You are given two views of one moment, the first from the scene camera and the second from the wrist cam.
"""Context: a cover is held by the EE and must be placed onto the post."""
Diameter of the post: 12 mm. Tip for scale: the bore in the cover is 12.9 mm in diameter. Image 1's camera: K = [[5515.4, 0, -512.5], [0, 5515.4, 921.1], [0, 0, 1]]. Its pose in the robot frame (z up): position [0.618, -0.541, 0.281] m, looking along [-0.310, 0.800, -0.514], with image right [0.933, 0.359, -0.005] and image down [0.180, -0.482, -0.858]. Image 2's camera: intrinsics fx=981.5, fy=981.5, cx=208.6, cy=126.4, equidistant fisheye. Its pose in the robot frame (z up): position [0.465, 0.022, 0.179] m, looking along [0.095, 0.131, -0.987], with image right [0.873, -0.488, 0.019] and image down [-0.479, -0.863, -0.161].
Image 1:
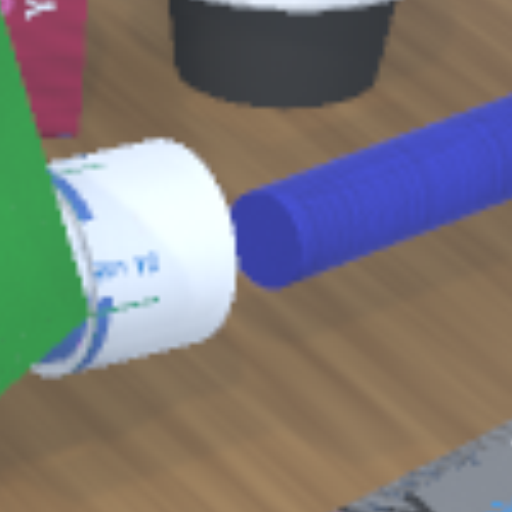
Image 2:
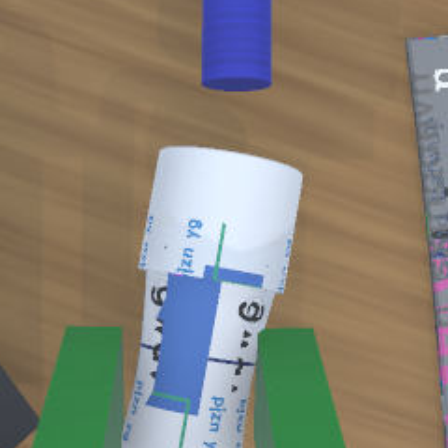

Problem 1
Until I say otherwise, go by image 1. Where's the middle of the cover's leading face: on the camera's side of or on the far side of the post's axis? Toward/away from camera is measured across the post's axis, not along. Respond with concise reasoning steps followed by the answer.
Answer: Image 1: leading end at [176, 241], post at [264, 240]
Image 2: leading end at [231, 162], post at [236, 84]
Let g be the gap along the axis, d the offset away from image 1's camera, and s the offset downward in image 1
s ≈ -3.5 mm
In image 1 it looks 9.4 mm out along the axis: 0.73 g + 0.68 d = 9.4
In image 2 it looks -0.9 mm across the axis (right is positive): -0.86 d + 0.51 s = -0.9
Solving: g = 13.8 mm, d = -1.0 mm
Answer: camera's side

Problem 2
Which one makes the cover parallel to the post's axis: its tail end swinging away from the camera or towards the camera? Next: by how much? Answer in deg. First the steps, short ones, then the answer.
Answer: If it were straight, the cover would be seen about 48° from end-on
It's seen about 56° from end-on
Its tail end leans 56 - 48 = 8° away from the camera, so its leading end points towards the camera
Answer: towards, 8°

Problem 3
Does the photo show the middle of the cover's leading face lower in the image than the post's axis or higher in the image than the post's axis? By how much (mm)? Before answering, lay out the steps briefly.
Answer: Leading end at [176, 241], post at [264, 240]
Gap along the axis ≈ 13.8 mm
Pushed straight on, it lands at [259, 209]
Its miss has a component of 30.0 px up in the image
Scale that way ≈ 8.55 px/mm
Offset = 30.0 / 8.55 = 3.5 mm
Answer: higher, 3.5 mm

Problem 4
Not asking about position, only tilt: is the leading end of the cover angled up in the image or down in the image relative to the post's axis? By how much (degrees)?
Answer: down, 6°
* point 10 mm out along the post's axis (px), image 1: [204, 263]
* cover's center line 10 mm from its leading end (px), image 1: [105, 257]
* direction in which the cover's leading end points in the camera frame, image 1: [0.87, -0.24, 0.43]
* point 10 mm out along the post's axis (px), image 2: [236, 142]
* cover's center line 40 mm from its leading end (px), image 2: [189, 404]
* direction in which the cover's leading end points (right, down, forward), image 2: [0.17, -0.97, 0.18]
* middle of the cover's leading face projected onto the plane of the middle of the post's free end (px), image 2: [231, 80]
